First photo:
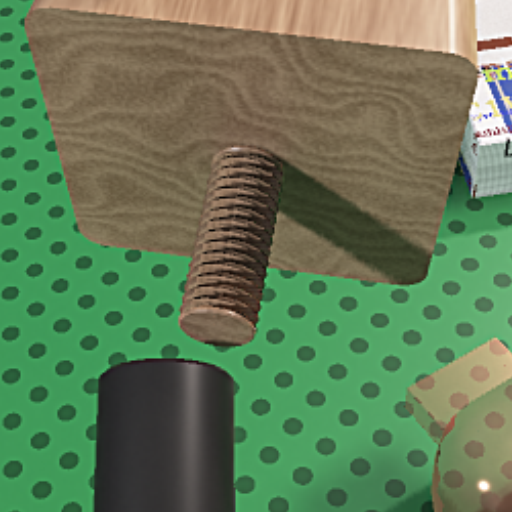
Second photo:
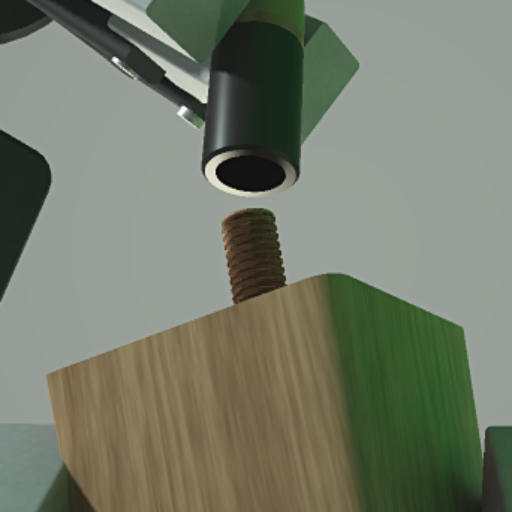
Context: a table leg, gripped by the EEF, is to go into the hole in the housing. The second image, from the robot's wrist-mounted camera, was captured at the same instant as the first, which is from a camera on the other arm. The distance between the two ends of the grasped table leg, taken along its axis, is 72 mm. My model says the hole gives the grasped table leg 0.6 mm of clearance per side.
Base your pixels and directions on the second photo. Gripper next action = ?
Tilt the table leg's tail end 12.0 deg to the left and 3.4 deg nearer to the camera, pivoting on its tip. Shift the table leg 4.8 mm nearer to the camera. Then push it straight in.
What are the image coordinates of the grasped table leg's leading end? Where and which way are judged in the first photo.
x=216, y=330
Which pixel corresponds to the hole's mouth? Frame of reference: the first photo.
x=166, y=376
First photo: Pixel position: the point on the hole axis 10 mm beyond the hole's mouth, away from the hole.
x=168, y=253
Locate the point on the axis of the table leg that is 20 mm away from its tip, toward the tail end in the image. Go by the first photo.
x=258, y=113
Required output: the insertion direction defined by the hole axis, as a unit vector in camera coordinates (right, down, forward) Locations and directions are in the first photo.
[0.00, 0.93, -0.36]
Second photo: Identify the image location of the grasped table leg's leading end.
x=247, y=219
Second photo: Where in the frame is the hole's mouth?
x=250, y=174
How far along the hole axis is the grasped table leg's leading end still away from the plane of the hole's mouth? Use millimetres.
2.7 mm
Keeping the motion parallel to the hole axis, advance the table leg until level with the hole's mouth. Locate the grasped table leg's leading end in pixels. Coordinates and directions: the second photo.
x=249, y=197
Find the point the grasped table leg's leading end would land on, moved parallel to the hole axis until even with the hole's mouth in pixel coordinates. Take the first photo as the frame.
x=216, y=364
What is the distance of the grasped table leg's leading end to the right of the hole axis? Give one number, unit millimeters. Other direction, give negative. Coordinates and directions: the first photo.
3.7
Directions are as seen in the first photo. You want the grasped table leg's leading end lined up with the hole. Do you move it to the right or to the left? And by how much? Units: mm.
Left, 3.7 mm
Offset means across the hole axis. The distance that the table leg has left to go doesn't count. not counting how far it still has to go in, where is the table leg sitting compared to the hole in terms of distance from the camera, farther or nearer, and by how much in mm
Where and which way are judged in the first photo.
nearer, 3.1 mm
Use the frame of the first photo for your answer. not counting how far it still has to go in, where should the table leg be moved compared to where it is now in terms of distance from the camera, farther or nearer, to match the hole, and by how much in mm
farther, 3.1 mm
